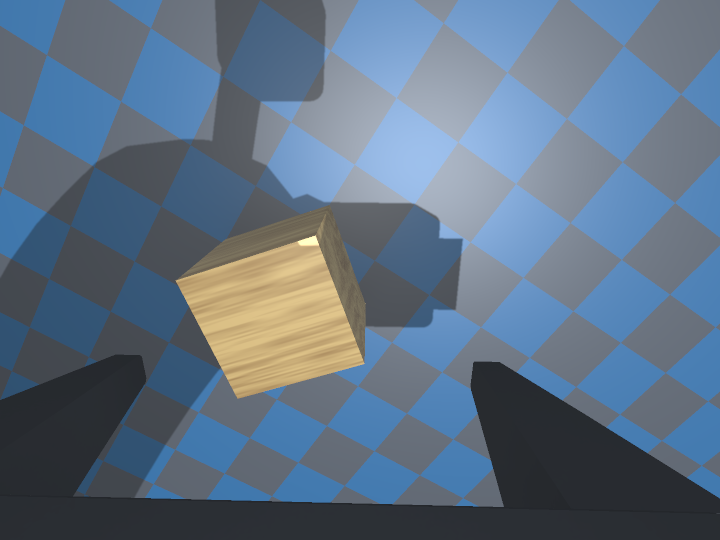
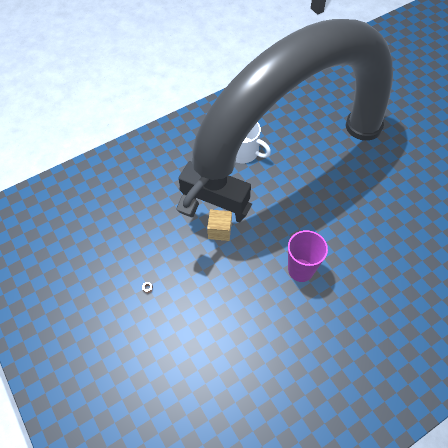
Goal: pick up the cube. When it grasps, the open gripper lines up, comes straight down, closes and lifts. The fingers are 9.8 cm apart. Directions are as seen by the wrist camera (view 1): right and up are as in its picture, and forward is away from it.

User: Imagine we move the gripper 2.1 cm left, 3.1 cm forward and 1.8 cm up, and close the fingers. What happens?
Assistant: It's held firmly, and lifts cleanly.

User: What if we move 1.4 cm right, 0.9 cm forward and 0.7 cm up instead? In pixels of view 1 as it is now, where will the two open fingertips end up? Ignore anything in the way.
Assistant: (200, 338) and (507, 343)

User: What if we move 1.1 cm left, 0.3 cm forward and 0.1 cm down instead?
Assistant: (114, 366) and (432, 372)

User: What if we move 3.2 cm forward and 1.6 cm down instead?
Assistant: (188, 390) and (448, 395)

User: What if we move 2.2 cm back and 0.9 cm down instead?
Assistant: (95, 426) and (497, 435)

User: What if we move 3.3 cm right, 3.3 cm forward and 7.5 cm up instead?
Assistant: (276, 150) and (534, 153)

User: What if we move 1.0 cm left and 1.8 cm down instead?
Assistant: (110, 426) and (438, 433)

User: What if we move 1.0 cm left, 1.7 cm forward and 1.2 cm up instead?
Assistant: (142, 321) and (429, 326)
